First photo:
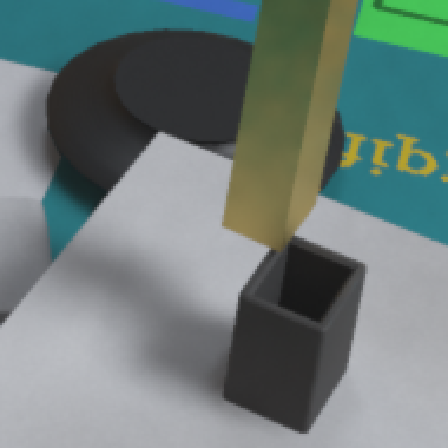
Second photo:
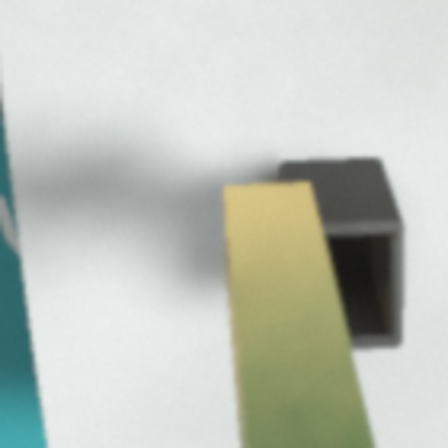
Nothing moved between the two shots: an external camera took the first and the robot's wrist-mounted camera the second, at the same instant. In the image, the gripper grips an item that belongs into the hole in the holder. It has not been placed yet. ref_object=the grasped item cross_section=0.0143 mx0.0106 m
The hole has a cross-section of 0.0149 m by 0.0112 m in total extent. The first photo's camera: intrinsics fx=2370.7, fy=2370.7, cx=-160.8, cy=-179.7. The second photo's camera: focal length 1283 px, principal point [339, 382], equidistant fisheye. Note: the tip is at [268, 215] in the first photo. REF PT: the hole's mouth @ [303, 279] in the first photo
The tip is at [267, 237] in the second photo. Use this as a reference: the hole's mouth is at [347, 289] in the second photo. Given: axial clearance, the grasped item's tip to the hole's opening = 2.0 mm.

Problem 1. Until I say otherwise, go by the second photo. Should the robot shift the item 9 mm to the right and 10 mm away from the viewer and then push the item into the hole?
Yes. It's already straight, so go ahead.
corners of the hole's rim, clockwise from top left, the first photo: [289, 239], [354, 265], [318, 320], [253, 292]
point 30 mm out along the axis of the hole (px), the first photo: [330, 134]
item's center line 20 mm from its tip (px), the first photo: [287, 121]
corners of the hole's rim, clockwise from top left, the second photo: [302, 239], [390, 235], [389, 337], [305, 341]
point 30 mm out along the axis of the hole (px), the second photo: [374, 413]
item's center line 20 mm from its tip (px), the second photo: [279, 311]
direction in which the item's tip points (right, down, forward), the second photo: [-0.11, -0.51, 0.85]
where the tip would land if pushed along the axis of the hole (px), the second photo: [266, 230]
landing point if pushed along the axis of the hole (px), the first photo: [267, 224]
